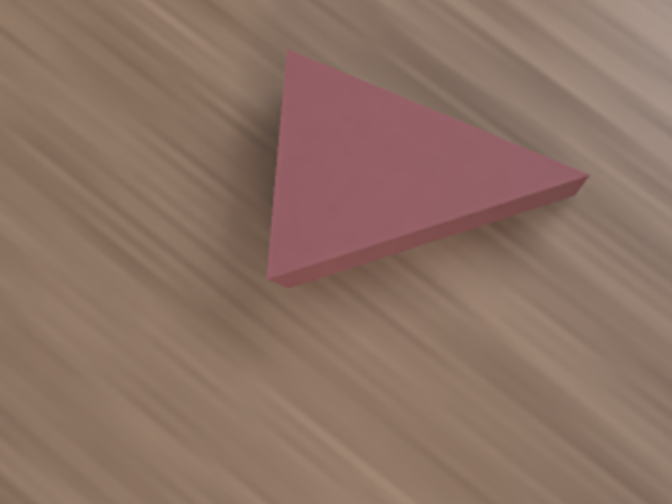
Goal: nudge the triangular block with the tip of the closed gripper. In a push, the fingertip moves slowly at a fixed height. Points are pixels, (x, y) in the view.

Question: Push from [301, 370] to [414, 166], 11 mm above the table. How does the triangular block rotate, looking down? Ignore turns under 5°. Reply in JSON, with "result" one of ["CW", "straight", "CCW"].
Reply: {"result": "straight"}
